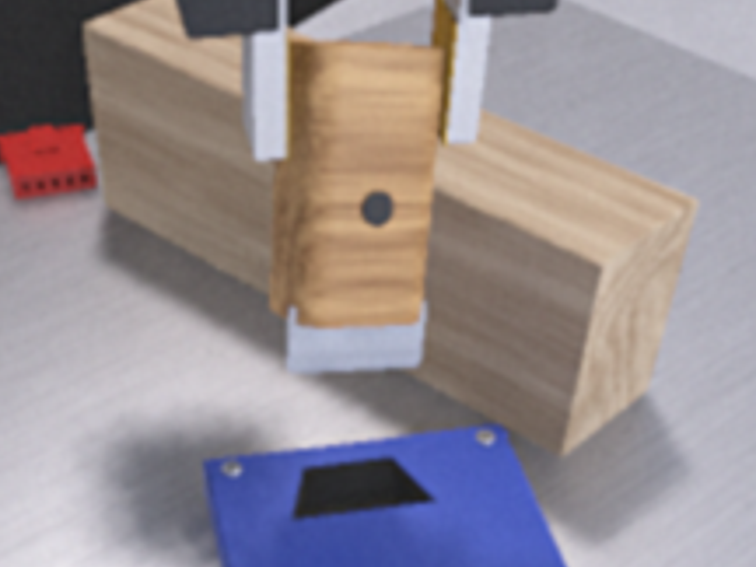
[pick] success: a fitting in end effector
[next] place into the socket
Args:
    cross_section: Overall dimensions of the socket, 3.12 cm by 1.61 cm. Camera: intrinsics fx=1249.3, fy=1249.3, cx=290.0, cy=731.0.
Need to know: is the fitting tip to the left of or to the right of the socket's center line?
Left
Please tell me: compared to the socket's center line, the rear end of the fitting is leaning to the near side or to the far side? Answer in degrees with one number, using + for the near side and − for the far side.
-21
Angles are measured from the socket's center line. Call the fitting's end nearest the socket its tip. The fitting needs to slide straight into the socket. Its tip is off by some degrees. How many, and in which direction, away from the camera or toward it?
21 degrees, toward the camera.
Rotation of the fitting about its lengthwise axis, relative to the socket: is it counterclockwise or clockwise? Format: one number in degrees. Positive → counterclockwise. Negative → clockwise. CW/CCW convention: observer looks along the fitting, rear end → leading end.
9
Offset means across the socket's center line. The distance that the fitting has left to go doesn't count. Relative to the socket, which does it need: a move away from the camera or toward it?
toward
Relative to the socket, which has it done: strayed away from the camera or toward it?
away
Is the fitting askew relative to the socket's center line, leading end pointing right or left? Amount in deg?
1° left
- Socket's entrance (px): (355, 485)
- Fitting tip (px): (341, 361)
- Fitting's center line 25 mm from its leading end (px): (349, 224)
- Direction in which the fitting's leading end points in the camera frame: [-0.05, 0.86, 0.51]
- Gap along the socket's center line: 28.6 mm
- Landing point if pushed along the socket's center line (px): (336, 476)
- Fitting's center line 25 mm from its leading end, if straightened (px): (345, 242)
